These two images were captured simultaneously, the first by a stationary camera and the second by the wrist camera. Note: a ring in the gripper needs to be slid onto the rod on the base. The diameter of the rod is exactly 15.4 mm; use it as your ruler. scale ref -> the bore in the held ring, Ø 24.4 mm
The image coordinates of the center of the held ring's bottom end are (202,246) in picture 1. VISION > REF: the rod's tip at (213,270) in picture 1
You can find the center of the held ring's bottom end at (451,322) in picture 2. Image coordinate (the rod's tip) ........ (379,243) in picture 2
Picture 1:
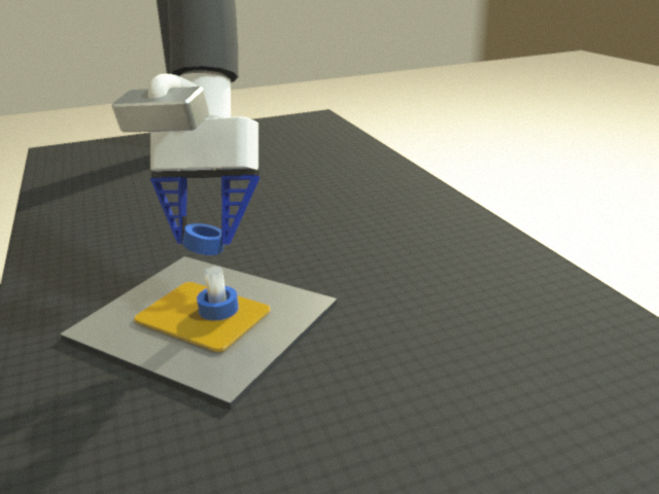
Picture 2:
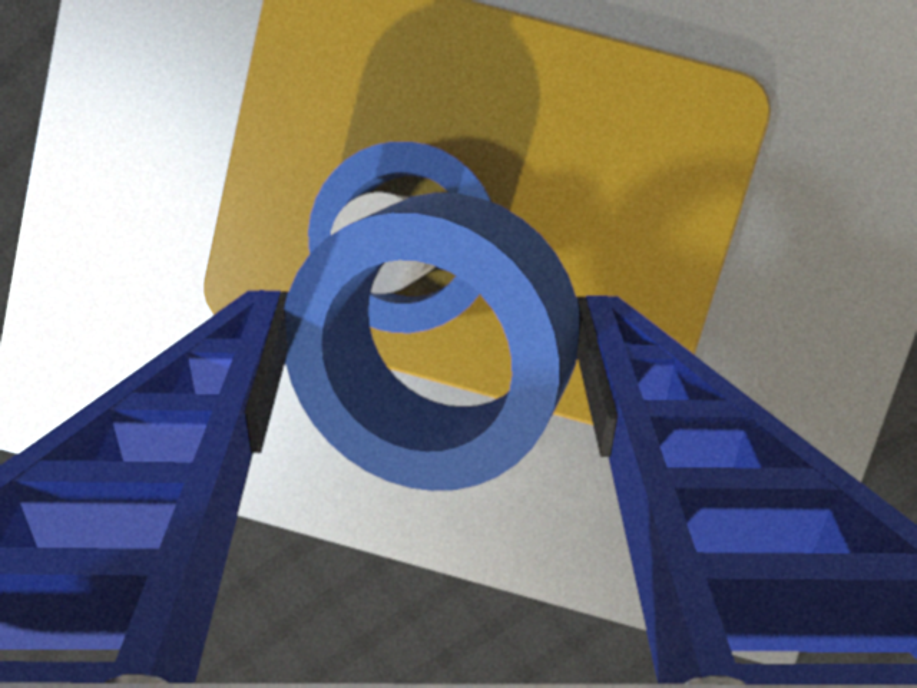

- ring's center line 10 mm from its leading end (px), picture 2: (426,347)
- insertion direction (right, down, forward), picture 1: [0.03, 0.89, 0.45]
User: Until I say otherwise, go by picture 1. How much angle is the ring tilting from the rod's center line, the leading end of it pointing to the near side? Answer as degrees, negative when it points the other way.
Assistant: +2.8
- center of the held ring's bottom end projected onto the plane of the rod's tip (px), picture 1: (205,263)
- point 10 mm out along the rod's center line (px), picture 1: (212,260)
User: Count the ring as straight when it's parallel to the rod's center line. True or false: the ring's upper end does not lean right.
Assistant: false
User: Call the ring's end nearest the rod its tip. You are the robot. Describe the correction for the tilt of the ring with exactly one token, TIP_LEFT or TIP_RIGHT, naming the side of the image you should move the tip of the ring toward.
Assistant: TIP_RIGHT
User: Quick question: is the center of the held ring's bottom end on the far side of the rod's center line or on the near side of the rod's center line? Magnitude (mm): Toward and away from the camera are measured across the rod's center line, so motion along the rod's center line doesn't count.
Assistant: 14.9 mm to the far side
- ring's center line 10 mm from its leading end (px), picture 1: (204,236)
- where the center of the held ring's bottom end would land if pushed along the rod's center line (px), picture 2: (459,309)
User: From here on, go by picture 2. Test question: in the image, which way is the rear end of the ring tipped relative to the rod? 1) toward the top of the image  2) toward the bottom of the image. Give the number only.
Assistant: 2
